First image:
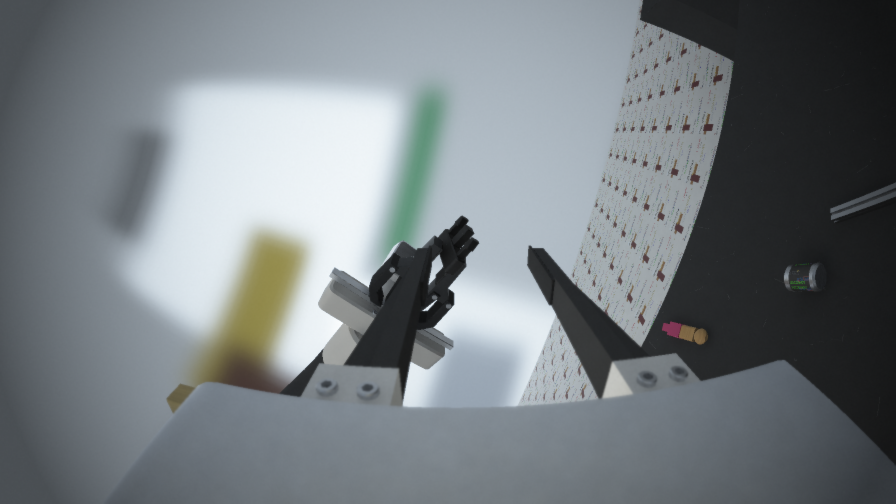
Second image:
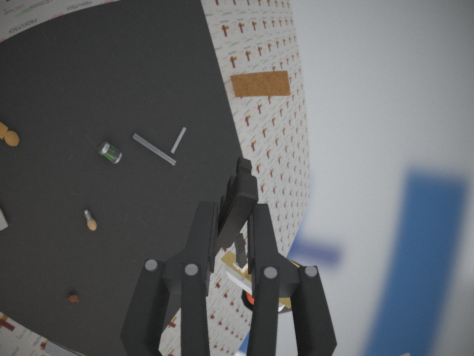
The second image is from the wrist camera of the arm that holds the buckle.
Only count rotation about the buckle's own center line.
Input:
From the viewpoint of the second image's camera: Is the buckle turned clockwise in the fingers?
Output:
yes
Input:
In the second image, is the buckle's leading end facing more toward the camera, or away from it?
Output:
away
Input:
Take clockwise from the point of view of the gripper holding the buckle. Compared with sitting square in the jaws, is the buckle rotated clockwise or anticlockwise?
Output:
clockwise
